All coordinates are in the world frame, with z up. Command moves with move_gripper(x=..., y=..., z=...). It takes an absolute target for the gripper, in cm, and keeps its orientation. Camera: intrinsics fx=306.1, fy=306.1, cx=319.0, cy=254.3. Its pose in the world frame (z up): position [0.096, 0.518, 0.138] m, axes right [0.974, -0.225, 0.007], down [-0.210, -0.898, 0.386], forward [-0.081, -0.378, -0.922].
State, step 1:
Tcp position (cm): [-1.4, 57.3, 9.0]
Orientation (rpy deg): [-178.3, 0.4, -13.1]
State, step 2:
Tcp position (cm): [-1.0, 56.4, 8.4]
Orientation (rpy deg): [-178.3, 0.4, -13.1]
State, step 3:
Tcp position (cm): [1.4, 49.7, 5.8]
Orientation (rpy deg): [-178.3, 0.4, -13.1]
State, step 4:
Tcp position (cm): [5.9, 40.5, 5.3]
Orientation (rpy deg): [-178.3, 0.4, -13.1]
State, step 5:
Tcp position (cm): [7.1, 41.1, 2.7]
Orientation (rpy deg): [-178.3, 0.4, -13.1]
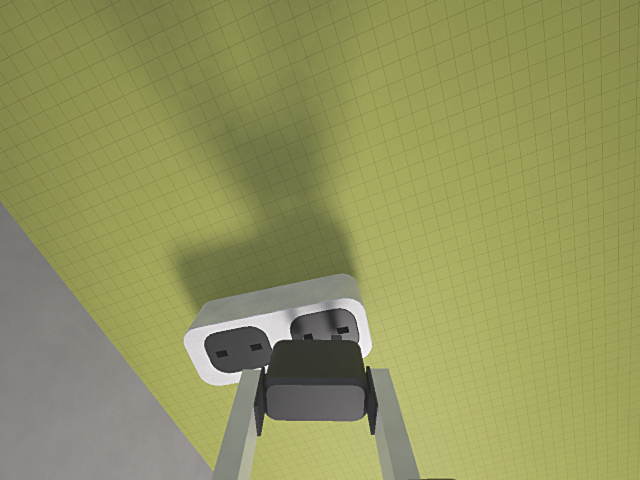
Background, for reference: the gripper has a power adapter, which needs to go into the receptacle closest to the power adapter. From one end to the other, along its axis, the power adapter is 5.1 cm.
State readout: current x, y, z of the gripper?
[7.1, 41.1, 2.7]
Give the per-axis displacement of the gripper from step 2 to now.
[8.1, -15.3, -5.7]
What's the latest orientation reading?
[-178.3, 0.4, -13.1]
